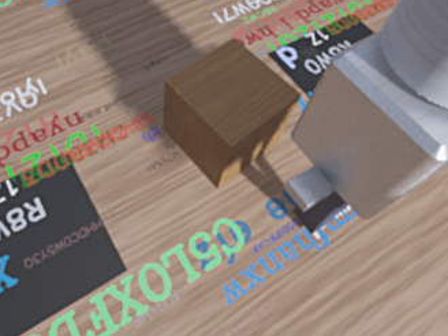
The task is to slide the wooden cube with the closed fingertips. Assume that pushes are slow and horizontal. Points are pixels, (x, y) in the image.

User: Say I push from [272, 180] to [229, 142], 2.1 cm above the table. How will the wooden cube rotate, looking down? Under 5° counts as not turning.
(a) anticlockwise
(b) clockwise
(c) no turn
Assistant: b
